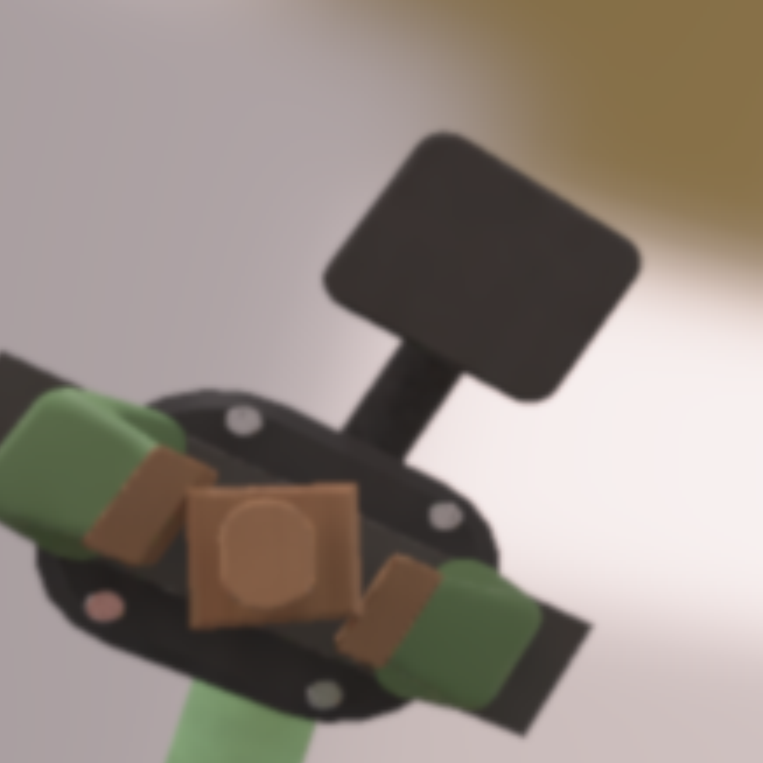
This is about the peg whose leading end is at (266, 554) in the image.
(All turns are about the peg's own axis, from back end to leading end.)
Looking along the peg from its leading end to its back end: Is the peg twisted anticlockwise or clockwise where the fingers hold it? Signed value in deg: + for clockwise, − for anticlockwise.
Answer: -31.8

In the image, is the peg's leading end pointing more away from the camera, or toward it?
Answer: Toward

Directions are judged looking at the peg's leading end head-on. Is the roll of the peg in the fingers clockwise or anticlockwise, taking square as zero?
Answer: Anticlockwise
